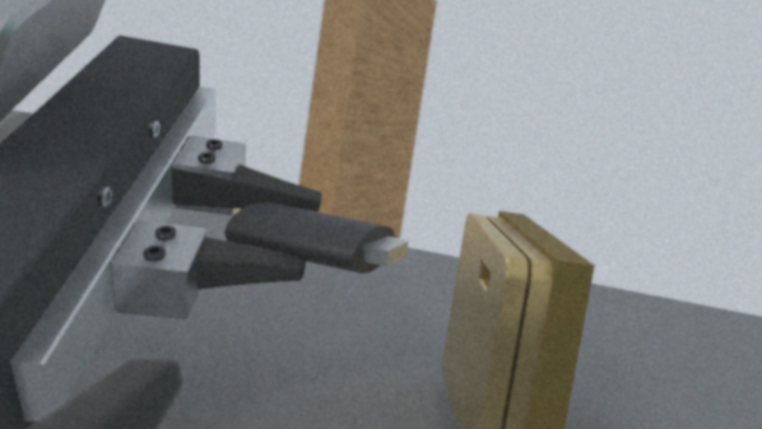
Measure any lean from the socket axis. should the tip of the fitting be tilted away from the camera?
yes
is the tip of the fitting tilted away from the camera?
no
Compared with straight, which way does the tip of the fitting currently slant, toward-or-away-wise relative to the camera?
Toward the camera
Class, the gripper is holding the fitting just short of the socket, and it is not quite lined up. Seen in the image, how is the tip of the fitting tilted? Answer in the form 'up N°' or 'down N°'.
down 5°
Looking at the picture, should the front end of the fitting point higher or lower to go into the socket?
higher
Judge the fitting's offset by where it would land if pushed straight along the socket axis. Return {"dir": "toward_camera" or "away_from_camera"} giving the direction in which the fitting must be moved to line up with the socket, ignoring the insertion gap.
{"dir": "away_from_camera"}
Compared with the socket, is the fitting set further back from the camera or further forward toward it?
Further forward
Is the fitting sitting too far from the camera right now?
No
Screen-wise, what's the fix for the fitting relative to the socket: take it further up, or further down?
Take it further down on the screen.
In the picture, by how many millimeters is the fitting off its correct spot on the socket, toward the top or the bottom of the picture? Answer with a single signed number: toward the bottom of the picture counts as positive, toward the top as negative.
-3.2 mm
